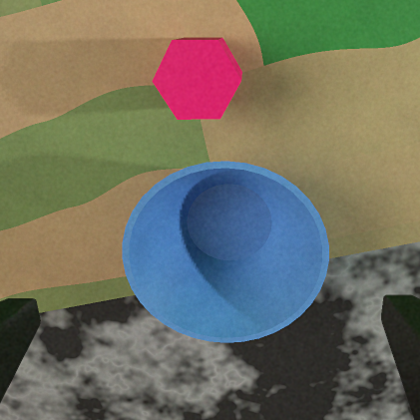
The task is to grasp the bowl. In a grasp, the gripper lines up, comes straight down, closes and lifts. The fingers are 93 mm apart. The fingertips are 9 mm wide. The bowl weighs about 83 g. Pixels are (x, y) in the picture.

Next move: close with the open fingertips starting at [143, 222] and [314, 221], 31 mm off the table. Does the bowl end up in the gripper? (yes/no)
no
